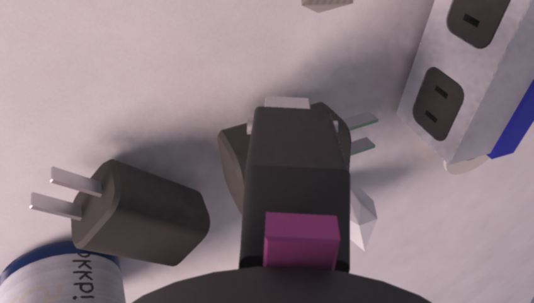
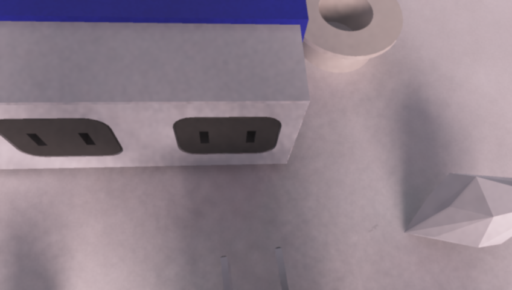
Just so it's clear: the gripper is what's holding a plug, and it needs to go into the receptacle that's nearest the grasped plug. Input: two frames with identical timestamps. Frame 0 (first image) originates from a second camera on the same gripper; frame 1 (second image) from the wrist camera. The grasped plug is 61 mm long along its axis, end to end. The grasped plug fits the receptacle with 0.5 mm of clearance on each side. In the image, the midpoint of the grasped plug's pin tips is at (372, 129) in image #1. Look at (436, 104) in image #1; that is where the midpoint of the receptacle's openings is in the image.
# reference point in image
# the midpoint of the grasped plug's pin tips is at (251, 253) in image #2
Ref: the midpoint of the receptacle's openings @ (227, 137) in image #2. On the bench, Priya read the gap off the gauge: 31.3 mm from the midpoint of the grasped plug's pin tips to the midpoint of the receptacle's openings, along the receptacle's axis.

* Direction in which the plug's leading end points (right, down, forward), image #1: [0.92, -0.28, 0.26]
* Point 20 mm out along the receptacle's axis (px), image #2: (229, 208)
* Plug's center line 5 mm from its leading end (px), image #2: (254, 275)
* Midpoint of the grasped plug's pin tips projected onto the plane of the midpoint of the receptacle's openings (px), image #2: (246, 135)
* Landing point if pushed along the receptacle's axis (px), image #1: (433, 115)

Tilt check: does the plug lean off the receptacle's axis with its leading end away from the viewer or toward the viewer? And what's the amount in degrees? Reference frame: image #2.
0.2 degrees away

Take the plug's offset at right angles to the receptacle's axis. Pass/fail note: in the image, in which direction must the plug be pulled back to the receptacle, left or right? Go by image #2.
Left

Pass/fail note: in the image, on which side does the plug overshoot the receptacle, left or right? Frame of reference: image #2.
Right

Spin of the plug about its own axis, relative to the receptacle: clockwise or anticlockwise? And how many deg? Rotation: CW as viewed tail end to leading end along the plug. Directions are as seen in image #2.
6.7 degrees anticlockwise

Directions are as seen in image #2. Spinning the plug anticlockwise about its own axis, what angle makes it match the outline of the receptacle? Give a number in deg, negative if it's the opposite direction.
-6.7

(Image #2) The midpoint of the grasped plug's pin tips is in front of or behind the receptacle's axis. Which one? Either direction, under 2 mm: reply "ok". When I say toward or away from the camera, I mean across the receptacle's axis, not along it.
ok

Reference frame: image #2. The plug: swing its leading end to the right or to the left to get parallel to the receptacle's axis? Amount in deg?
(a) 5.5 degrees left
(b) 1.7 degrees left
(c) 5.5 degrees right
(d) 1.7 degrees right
c

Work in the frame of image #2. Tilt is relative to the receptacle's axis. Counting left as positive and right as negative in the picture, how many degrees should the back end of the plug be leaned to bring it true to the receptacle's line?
5.5°

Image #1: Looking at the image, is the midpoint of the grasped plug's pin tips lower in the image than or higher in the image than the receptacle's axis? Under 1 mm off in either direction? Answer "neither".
Lower

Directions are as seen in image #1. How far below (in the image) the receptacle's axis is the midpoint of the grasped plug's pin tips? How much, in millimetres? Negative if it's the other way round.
4.3
